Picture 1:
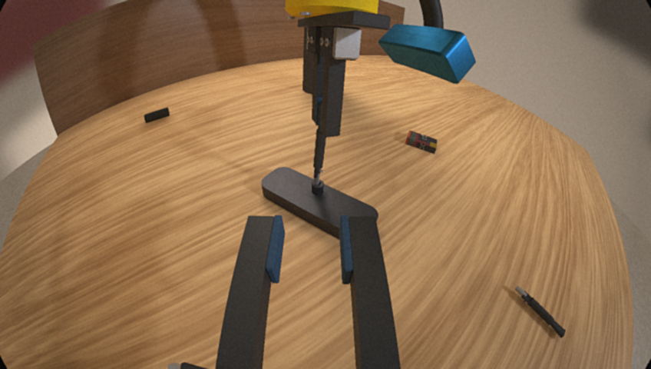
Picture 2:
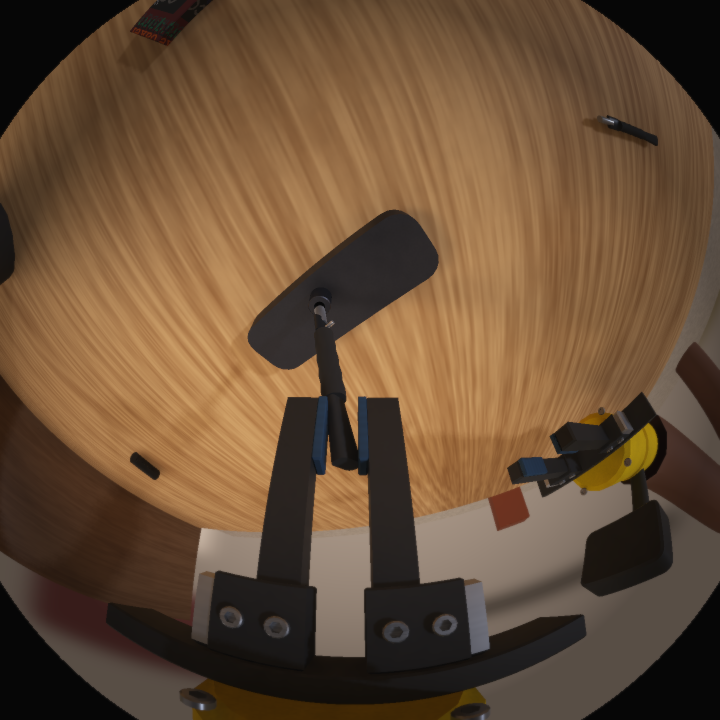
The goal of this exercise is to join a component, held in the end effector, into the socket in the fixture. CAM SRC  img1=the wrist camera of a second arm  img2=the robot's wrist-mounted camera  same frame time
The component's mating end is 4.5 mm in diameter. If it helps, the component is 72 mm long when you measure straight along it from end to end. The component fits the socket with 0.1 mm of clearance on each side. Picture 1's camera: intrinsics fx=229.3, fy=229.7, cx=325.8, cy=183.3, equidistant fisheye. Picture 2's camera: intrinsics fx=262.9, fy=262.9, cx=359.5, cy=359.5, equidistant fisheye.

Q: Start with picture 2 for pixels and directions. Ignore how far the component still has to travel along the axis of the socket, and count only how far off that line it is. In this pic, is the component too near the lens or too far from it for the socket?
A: Too far

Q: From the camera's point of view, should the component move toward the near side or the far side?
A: Toward the near side.

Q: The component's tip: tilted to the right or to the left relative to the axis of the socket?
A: Left

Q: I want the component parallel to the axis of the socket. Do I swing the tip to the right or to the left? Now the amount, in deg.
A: 8° right
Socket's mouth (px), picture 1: (317, 183)
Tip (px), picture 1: (316, 182)
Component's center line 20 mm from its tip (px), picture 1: (318, 164)
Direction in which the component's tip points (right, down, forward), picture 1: [-0.10, 0.66, 0.74]
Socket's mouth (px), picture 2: (319, 306)
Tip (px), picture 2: (319, 309)
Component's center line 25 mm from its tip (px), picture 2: (325, 344)
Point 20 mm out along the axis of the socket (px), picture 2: (315, 332)
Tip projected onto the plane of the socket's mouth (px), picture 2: (319, 309)
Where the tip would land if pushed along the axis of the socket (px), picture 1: (316, 183)

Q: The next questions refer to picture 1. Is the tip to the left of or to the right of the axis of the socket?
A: Left

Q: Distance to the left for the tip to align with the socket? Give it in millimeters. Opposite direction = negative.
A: -1.4

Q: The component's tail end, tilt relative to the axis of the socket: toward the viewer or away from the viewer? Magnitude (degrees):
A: 8° toward

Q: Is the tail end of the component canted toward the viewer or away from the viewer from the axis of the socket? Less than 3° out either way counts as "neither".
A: Toward
